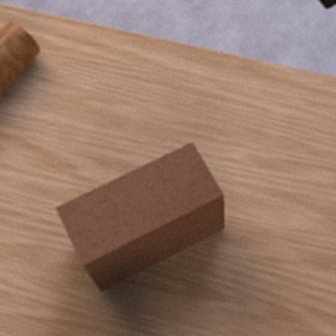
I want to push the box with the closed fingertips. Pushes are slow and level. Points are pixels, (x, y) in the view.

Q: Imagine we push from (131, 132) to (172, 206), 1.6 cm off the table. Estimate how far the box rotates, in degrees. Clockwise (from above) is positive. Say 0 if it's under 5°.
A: 21
